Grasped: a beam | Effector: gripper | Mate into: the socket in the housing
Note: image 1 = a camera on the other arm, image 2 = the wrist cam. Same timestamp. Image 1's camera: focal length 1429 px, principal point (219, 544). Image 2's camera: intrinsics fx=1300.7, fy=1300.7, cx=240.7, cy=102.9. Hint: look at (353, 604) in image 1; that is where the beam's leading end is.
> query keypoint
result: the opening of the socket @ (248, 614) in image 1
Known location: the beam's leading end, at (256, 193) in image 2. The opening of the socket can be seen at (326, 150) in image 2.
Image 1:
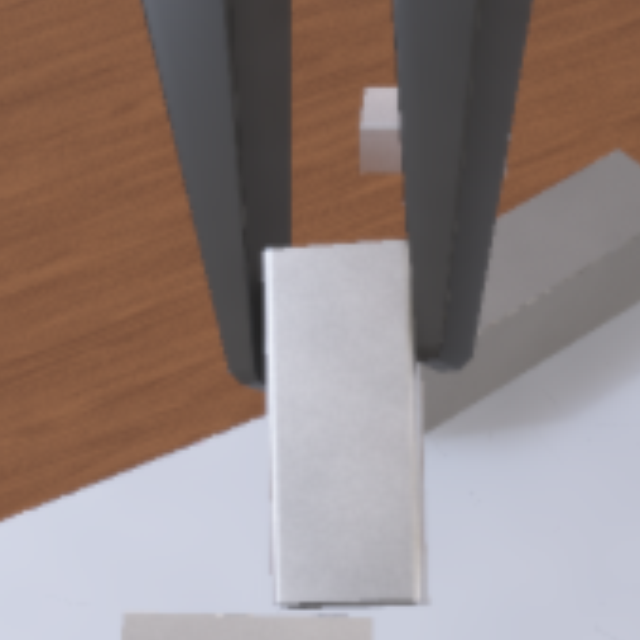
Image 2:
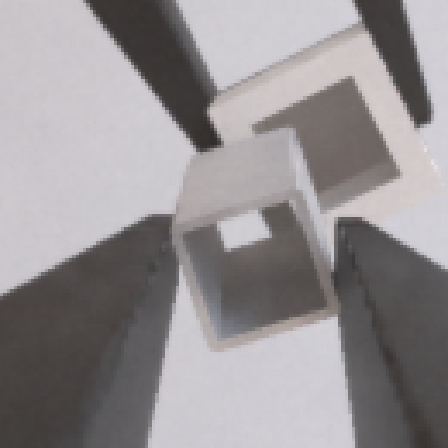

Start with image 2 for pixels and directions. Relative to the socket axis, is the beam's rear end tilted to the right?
Yes
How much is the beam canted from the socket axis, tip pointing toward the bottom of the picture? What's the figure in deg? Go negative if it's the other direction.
-1.0
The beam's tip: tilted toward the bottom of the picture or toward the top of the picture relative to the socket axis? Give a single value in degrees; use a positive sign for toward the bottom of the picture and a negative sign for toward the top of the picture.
-1.0
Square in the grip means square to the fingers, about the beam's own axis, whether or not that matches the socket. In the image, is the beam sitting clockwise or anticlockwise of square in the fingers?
anticlockwise
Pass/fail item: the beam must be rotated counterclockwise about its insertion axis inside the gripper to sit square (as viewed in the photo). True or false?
False
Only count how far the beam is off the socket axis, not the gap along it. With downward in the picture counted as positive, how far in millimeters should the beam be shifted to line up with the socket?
-7.6 mm
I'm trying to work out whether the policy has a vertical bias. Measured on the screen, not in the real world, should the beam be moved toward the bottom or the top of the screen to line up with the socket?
Top
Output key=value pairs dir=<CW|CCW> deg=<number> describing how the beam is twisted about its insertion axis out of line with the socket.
dir=CW deg=9.4
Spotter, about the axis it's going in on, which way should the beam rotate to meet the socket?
Counterclockwise
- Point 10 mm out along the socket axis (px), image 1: (249, 541)
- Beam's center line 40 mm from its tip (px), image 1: (344, 317)
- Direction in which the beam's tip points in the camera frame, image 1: [0.02, 1.00, -0.09]
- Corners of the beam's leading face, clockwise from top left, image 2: (185, 157), (292, 124), (326, 228), (220, 261)
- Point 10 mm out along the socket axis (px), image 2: (325, 161)
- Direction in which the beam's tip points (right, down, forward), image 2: [0.01, -0.16, 0.99]
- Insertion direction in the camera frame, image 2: [0.07, -0.15, 0.99]
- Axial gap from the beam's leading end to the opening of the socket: 1.7 mm
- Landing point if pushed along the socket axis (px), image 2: (256, 191)
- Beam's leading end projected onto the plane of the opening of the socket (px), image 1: (353, 616)
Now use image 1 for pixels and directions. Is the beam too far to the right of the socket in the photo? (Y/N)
Y
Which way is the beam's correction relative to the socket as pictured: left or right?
Left
